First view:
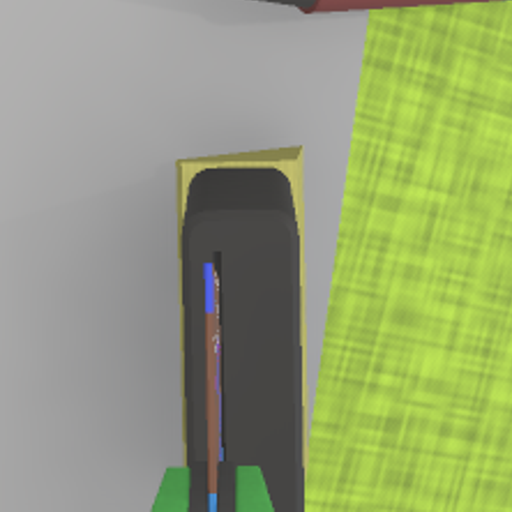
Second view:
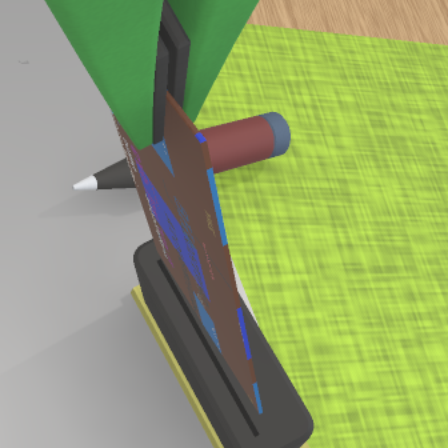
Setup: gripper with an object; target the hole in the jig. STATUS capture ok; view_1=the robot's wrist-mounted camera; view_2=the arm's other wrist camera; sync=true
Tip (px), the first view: (219,444)
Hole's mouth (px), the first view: (220,398)
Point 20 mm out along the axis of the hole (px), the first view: (219,445)
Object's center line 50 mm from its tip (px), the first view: (216,481)
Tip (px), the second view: (205,325)
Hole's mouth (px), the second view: (206,344)
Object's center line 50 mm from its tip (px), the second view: (167,190)
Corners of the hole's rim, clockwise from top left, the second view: (158,263), (162,261), (257,431), (253,433)
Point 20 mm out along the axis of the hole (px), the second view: (205,325)
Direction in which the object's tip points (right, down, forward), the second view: [0.21, 0.56, 0.80]
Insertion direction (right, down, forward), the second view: [0.08, 0.31, 0.95]
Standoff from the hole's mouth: 19.8 mm
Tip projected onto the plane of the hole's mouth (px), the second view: (206,344)
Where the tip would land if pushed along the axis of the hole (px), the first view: (220,398)
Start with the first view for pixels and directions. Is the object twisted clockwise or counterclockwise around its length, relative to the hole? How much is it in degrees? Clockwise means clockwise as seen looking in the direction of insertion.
0°
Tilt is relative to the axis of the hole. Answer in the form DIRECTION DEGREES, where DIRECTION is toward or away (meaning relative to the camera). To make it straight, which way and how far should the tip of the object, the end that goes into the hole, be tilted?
toward 18
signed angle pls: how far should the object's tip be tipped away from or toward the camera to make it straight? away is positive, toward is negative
-18°
